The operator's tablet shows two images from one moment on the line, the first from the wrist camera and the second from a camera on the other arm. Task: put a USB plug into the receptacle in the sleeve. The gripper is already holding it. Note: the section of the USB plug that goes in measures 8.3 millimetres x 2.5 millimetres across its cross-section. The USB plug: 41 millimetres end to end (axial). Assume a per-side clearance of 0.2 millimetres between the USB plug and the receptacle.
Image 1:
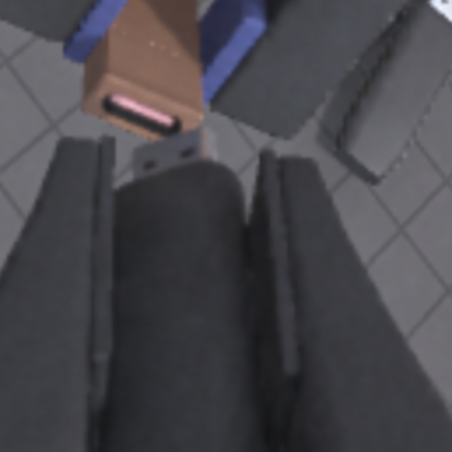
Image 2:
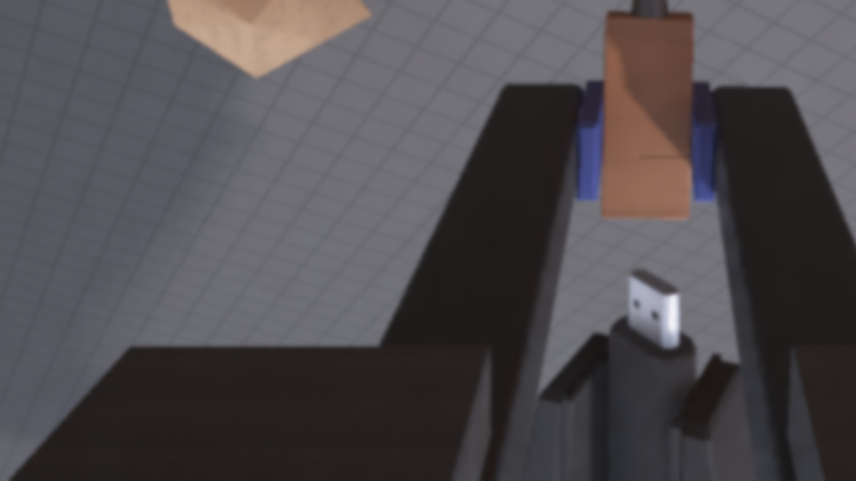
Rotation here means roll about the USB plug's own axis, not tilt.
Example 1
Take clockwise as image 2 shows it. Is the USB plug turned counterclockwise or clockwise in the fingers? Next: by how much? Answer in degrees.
28 degrees clockwise
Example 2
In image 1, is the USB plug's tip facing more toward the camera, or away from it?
away
